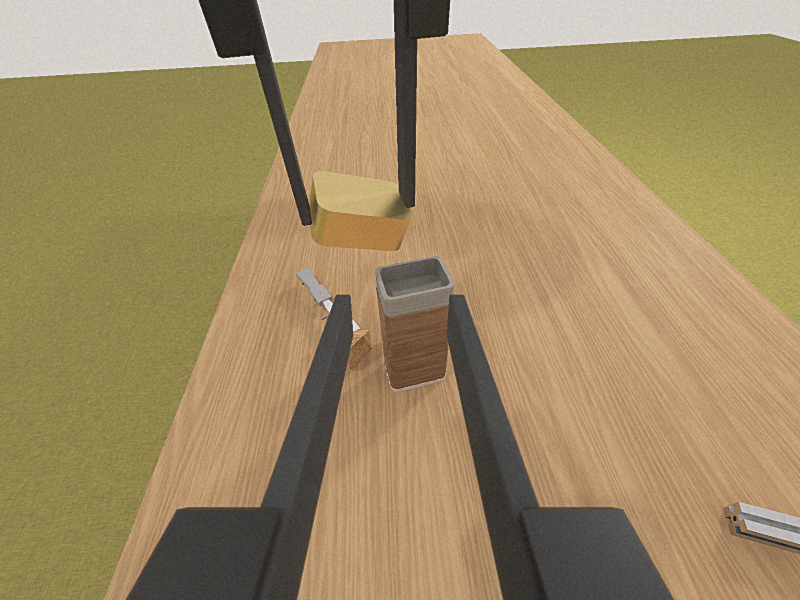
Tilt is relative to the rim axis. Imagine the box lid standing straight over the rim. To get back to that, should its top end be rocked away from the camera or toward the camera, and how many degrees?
Away from the camera, 2 degrees.
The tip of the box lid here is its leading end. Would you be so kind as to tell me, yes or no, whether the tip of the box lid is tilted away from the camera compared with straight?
Yes
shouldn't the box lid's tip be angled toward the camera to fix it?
yes
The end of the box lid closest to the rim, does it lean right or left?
It leans left.
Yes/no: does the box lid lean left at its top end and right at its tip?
no
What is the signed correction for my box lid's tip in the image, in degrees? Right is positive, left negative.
19°
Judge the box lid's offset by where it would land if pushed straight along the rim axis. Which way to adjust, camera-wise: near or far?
Near.
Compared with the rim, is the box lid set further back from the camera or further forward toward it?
Further back
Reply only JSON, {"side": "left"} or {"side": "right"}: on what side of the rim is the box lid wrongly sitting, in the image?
{"side": "left"}
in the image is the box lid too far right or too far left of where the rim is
too far left
